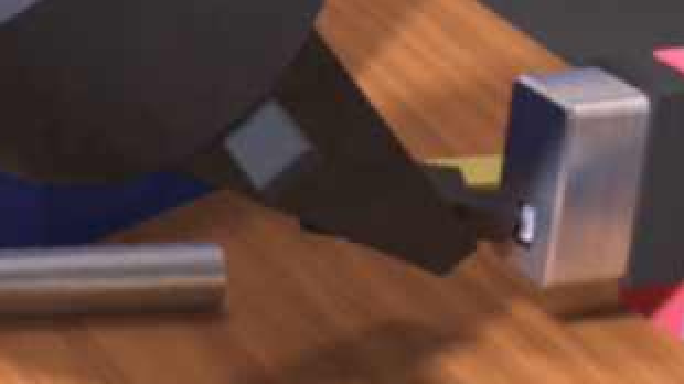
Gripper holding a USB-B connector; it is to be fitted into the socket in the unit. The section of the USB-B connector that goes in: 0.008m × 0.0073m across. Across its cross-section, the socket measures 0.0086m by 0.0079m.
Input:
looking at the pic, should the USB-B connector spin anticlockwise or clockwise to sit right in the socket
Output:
anticlockwise
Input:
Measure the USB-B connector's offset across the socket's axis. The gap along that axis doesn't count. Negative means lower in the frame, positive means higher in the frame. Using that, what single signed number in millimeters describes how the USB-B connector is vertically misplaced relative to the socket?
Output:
+1.7 mm
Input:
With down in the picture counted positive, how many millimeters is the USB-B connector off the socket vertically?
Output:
-1.7 mm
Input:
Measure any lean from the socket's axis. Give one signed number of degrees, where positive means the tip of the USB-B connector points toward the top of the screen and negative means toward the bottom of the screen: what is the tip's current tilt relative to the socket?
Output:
-11
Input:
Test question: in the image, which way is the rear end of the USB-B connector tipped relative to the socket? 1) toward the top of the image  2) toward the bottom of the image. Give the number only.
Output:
1
